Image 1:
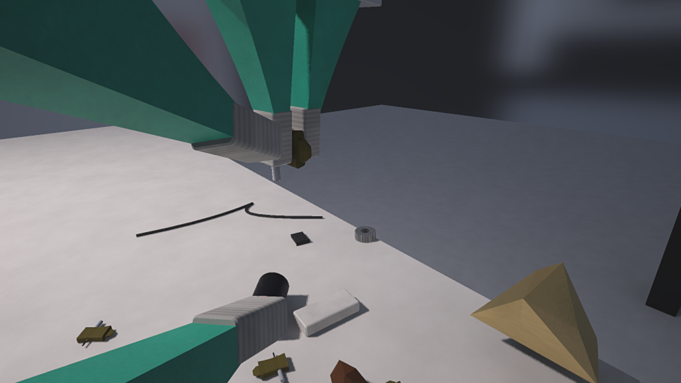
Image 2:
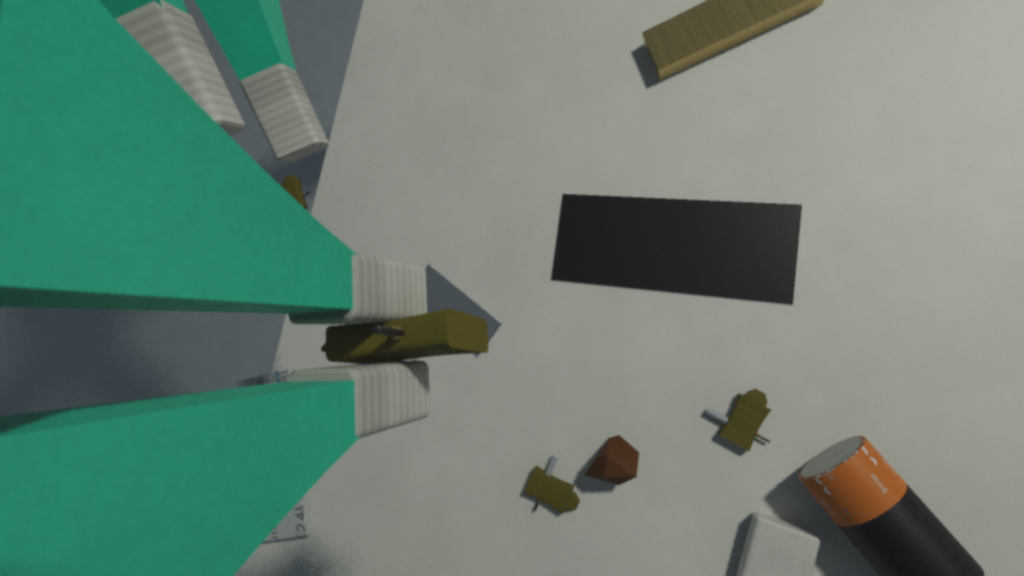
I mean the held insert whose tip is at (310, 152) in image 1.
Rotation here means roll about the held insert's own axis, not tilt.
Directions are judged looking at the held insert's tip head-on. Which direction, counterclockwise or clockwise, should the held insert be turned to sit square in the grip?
Clockwise

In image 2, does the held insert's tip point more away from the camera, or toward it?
Away

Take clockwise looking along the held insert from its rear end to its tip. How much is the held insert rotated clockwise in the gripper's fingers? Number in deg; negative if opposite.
6

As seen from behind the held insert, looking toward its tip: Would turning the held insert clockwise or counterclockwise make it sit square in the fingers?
Counterclockwise
